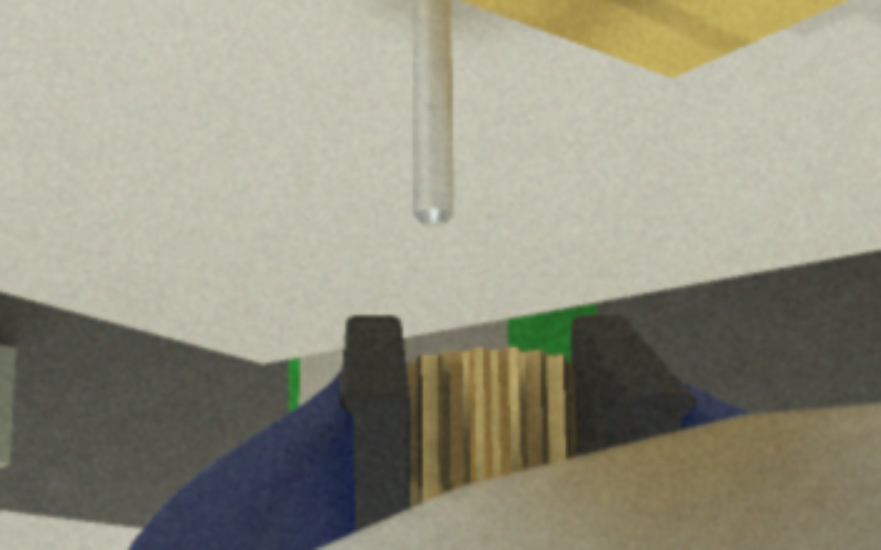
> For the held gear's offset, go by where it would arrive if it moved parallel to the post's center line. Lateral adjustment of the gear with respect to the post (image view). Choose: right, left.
Left
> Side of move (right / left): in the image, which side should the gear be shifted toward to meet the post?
Left
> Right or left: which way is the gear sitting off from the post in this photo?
right
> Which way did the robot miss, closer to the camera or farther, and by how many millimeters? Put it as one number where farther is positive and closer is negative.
-2.8 mm
